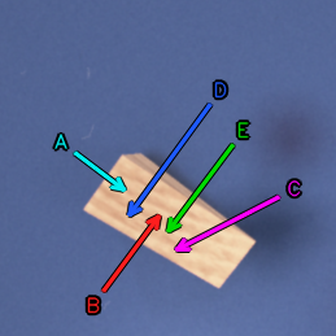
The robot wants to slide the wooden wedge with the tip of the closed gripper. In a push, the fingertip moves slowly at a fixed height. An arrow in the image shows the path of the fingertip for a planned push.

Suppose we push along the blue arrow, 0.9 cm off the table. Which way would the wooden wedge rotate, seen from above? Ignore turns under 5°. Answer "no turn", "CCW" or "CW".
CCW
